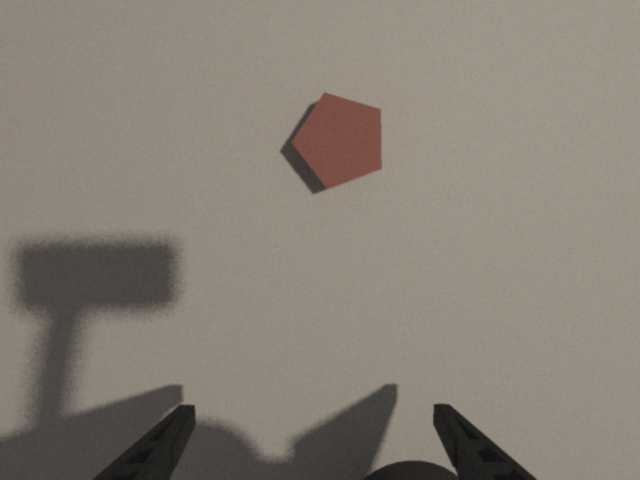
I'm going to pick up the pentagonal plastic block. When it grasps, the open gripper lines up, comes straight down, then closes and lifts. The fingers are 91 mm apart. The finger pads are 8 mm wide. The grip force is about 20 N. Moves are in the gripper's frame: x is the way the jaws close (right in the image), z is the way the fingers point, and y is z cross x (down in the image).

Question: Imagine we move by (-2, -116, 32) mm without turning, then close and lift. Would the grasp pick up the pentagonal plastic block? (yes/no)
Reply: yes
